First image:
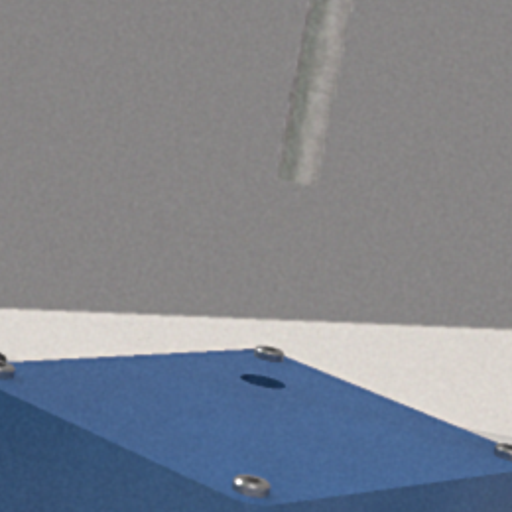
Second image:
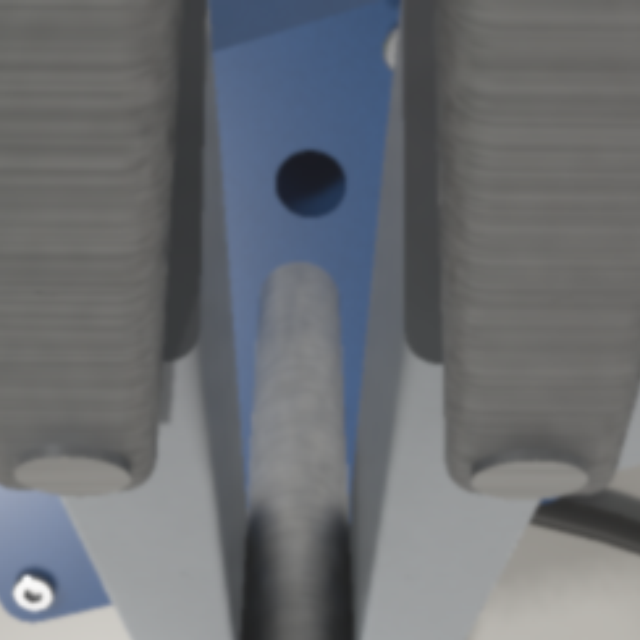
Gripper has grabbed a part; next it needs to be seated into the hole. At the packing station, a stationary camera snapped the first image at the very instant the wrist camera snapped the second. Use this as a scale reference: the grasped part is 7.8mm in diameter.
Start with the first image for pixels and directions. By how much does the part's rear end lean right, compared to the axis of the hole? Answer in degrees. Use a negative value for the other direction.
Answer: -1
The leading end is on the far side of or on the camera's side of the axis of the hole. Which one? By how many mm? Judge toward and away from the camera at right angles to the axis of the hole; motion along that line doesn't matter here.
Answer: Far side, 3.2 mm
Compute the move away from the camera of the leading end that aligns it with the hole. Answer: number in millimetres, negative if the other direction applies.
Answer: -3.2
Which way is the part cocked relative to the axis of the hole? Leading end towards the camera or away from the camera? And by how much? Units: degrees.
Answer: Towards, 6°
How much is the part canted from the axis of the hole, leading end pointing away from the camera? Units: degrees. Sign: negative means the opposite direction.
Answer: -6
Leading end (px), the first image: (295, 181)
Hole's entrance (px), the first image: (263, 381)
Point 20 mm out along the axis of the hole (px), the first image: (287, 270)
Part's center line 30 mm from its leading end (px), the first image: (329, 9)
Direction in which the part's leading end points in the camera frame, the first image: [-0.19, 0.98, 0.07]
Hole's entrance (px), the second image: (310, 184)
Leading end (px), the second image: (299, 301)
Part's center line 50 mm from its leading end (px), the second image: (297, 559)
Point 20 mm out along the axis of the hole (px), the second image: (303, 265)
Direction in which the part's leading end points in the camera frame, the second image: [0.00, -0.56, 0.83]
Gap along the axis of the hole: 34.9 mm
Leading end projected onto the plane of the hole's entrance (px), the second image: (312, 152)
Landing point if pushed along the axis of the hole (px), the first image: (253, 374)
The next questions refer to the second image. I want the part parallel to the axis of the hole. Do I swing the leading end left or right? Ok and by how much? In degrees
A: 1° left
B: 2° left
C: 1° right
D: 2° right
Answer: D
